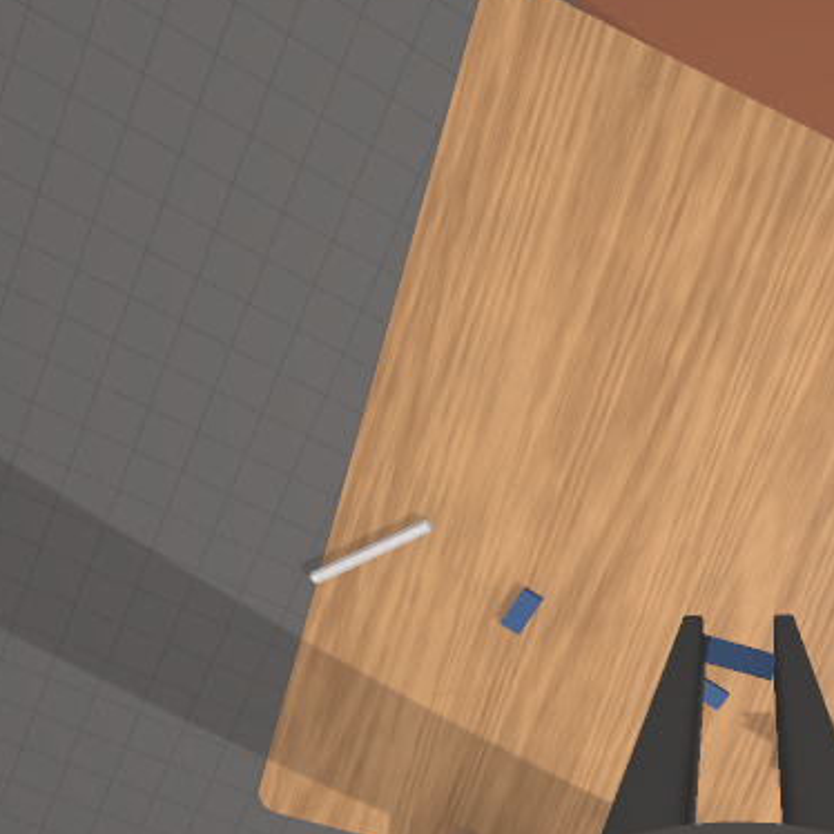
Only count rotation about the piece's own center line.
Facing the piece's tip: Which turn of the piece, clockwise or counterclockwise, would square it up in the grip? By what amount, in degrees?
clockwise, 16.2°

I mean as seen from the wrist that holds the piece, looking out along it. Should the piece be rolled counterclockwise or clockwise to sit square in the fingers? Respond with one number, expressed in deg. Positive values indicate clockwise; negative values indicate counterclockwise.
-16.2

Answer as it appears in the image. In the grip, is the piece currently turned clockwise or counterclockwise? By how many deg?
clockwise, 16.2°

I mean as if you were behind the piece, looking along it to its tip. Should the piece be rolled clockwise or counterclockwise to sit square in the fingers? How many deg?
counterclockwise, 16.2°
